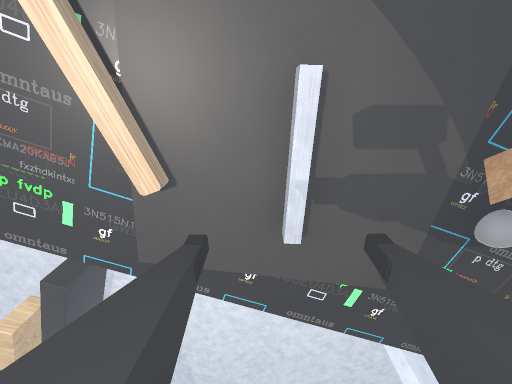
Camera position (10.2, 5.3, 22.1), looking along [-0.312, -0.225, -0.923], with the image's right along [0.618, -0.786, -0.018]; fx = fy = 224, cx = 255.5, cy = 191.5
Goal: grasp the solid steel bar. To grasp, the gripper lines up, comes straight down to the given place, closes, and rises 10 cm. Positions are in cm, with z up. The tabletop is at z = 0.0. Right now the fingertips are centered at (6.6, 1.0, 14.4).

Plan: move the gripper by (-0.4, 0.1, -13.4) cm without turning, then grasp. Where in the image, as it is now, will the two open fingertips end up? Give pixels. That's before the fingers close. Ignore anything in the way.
(234, 162) and (301, 161)

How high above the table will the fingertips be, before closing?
1.0 cm

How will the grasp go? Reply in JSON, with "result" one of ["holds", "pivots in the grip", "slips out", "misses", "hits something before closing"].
{"result": "hits something before closing"}

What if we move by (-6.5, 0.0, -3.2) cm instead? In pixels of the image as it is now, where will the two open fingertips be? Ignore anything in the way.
(163, 278) and (263, 278)

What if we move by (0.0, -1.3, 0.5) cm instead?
(232, 265) and (391, 265)

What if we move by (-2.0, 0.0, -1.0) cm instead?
(190, 256) and (323, 255)

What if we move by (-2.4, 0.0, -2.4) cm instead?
(193, 245) and (310, 244)
